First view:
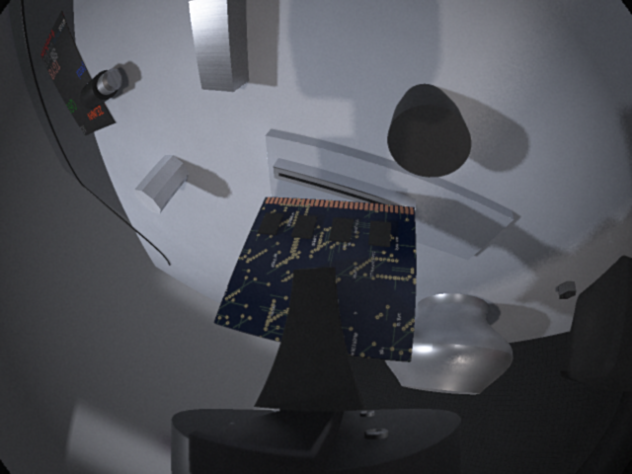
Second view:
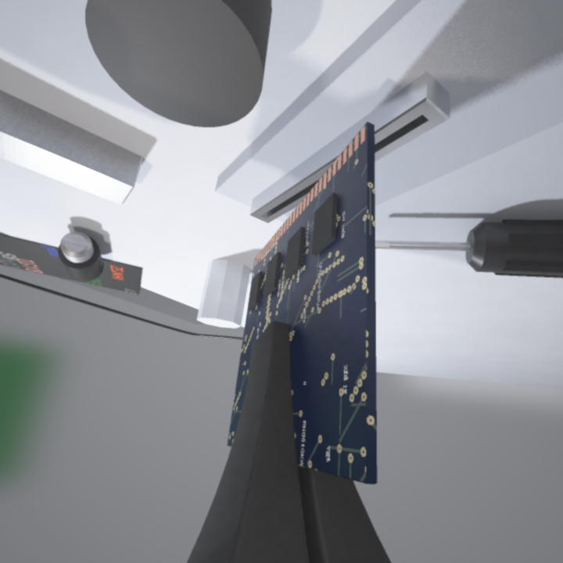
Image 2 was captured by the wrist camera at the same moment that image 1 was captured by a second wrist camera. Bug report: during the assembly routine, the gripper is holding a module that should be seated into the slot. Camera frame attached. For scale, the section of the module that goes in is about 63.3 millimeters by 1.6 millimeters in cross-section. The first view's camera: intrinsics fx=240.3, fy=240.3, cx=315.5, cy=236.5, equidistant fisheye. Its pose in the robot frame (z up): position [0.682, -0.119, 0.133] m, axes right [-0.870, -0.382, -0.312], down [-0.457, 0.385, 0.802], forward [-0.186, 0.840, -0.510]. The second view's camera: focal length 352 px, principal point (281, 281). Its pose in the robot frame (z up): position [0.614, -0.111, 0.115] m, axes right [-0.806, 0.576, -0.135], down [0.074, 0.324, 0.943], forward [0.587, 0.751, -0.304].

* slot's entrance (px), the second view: (323, 180)
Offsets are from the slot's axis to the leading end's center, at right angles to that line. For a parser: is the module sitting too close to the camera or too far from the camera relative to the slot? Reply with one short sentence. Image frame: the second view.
It is too close to the camera.
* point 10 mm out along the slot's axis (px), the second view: (319, 211)
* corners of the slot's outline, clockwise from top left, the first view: (279, 172), (406, 211), (405, 214), (279, 176)
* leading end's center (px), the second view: (297, 210)
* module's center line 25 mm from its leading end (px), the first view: (324, 253)
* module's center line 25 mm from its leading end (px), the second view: (288, 300)
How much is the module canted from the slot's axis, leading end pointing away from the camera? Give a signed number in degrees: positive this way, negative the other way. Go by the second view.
6
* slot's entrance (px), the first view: (341, 192)
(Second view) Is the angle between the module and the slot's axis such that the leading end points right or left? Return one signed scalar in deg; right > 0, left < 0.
-2
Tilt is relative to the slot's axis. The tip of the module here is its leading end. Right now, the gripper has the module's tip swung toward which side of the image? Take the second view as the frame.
Left
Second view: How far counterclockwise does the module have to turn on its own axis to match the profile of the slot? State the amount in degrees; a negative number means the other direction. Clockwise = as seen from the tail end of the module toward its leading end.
-13
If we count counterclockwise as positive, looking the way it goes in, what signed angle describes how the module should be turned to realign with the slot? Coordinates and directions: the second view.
-13°
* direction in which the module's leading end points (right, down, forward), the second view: [0.10, -0.91, 0.40]
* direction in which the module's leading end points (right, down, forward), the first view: [0.21, -0.81, 0.54]
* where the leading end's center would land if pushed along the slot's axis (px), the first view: (344, 181)
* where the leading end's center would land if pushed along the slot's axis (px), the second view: (302, 169)
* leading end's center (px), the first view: (336, 201)
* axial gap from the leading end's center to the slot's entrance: 12.7 mm
